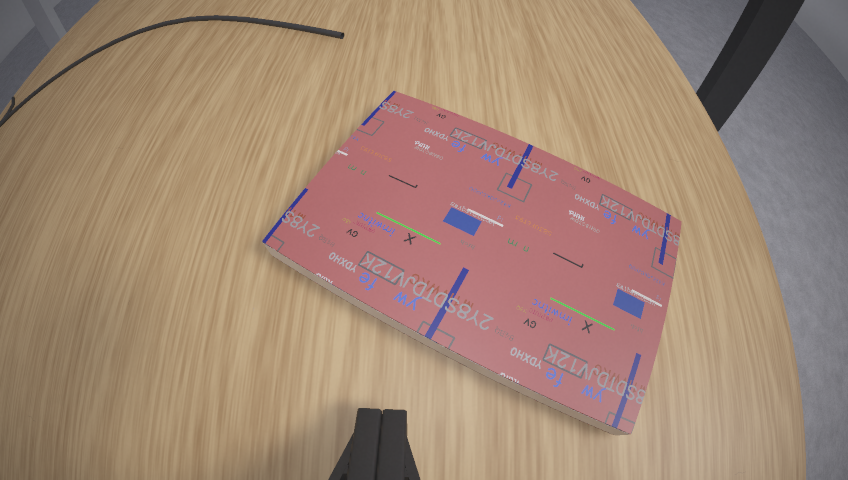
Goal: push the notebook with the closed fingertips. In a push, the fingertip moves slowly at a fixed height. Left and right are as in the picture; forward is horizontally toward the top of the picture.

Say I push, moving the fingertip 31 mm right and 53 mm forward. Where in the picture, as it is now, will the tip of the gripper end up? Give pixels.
(477, 264)

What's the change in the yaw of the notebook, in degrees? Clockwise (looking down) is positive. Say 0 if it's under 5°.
0
